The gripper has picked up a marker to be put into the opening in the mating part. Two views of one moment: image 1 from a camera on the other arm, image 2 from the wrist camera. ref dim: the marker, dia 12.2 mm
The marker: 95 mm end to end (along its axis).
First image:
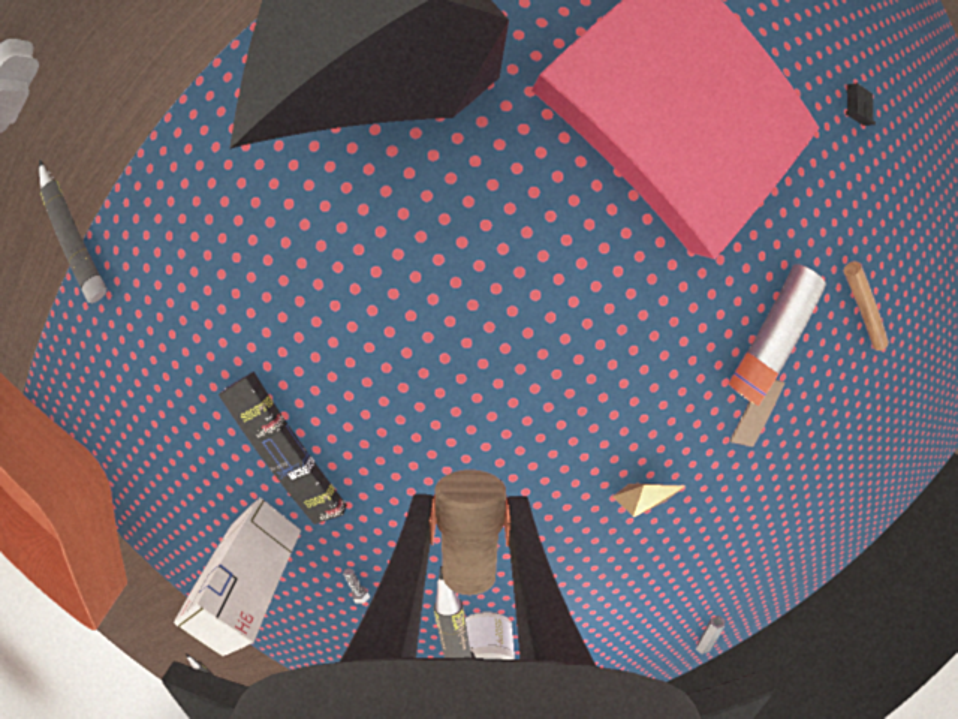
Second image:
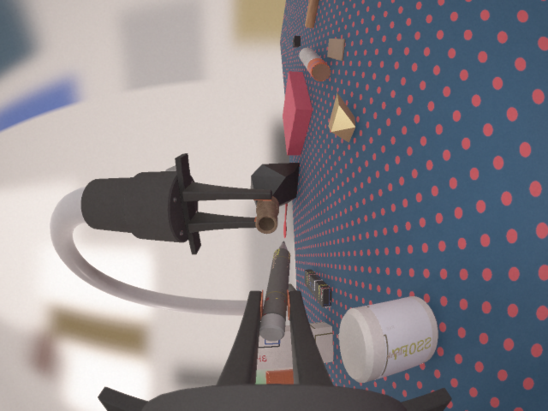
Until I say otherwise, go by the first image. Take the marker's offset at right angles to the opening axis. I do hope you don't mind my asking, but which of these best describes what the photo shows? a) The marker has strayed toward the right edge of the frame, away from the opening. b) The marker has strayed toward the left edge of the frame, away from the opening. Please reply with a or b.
b

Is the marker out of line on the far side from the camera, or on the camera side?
On the far side from the camera, 14.3 mm.

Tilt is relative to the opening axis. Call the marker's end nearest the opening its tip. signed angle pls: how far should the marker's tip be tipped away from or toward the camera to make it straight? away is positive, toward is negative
-5.4°

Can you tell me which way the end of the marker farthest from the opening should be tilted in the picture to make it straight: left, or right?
Left

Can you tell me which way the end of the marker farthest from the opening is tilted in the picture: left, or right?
Right
